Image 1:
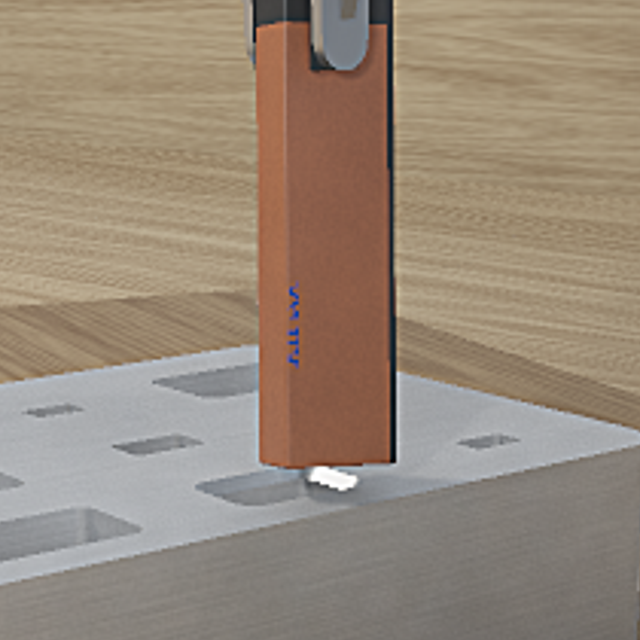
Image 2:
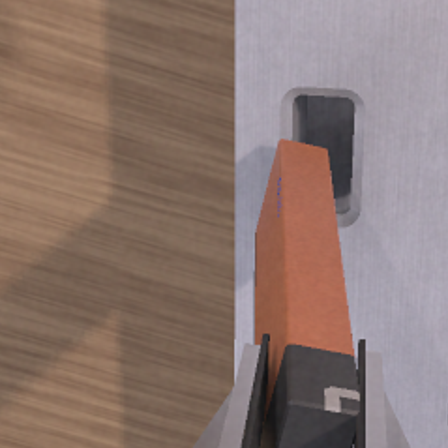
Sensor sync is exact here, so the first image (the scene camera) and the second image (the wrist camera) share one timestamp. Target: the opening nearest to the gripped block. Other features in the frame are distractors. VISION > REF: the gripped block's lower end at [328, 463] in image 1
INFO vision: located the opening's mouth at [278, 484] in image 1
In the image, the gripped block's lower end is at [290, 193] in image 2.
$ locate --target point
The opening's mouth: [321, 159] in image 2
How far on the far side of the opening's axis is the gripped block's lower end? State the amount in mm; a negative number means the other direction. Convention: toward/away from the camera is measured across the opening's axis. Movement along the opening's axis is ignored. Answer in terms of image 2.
6.9
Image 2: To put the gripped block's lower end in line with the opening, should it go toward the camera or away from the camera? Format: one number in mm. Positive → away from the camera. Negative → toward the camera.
-6.9
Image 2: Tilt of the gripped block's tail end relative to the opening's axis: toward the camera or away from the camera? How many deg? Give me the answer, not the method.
away, 3°
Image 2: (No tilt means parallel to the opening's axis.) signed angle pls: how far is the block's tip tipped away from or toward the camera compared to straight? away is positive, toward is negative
-3°
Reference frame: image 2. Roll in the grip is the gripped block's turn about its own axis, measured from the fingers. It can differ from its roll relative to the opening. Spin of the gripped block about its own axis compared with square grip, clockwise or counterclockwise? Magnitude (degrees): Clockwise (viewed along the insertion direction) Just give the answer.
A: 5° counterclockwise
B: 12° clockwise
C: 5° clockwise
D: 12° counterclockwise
B
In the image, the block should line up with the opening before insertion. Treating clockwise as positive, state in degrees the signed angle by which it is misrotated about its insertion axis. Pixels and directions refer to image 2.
+12°
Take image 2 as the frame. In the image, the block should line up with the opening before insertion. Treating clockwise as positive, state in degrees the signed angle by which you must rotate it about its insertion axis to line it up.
-12°
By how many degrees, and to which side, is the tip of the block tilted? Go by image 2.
8° to the left
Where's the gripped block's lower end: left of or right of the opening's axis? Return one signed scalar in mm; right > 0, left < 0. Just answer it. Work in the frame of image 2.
-3.6
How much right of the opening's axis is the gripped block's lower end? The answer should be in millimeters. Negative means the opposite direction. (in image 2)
-3.6
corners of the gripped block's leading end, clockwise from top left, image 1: [257, 463], [366, 457], [398, 463], [287, 469]
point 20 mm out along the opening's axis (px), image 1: [281, 365]
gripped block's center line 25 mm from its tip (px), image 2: [294, 254]
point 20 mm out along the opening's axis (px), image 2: [311, 194]
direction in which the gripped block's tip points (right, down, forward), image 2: [-0.09, -0.47, 0.88]
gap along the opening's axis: 3.8 mm
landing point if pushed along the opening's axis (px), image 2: [292, 187]
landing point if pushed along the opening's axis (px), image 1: [327, 486]
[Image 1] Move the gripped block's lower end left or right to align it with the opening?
left
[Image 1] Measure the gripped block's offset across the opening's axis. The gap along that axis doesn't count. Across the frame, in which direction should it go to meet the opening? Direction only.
left
